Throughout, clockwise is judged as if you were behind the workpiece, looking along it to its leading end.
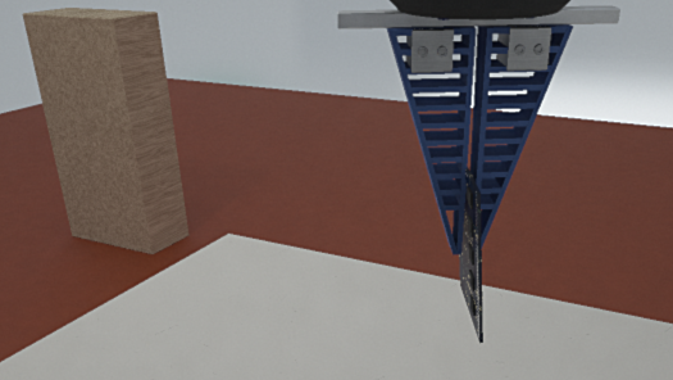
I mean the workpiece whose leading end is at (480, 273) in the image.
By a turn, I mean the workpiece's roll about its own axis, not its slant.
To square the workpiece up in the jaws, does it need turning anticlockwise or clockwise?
anticlockwise
